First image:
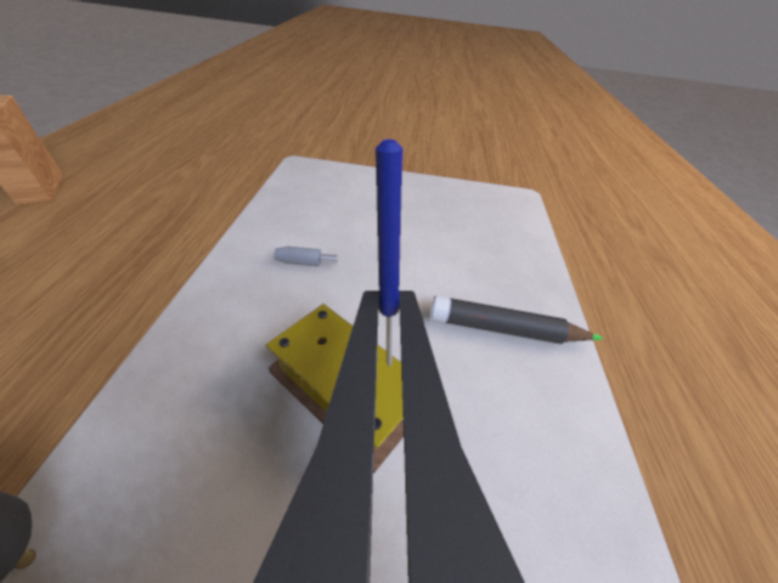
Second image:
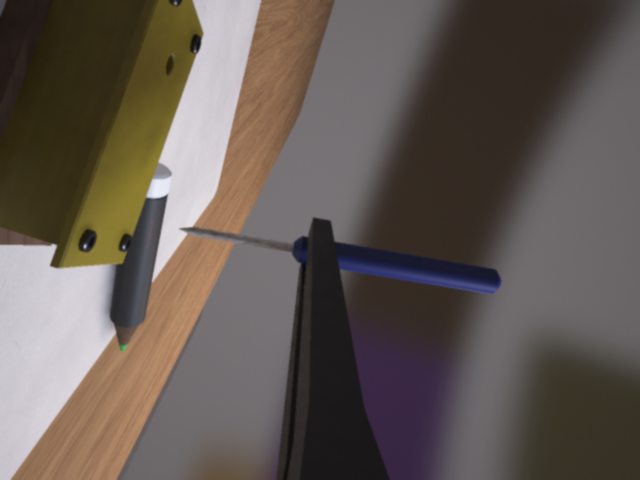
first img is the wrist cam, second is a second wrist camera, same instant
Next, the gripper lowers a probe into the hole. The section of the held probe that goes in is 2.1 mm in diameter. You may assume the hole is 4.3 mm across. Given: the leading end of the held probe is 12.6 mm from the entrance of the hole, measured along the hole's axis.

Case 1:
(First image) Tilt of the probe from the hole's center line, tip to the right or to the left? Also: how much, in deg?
4° right
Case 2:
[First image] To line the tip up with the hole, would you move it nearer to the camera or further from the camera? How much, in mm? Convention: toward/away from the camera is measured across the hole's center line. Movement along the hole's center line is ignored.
20.6 mm further
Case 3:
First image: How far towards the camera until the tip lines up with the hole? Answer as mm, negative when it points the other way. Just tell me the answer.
-20.6
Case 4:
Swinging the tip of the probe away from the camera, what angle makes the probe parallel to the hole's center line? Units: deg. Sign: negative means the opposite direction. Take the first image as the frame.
8
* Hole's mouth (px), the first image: (321, 340)
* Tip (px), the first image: (388, 367)
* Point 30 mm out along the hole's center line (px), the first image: (316, 290)
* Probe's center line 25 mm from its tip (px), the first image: (388, 315)
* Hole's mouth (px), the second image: (170, 64)
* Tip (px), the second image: (179, 228)
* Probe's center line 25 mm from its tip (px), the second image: (291, 247)
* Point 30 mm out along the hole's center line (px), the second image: (302, 111)
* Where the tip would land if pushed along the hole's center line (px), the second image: (123, 210)
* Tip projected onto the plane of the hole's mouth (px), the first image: (386, 384)
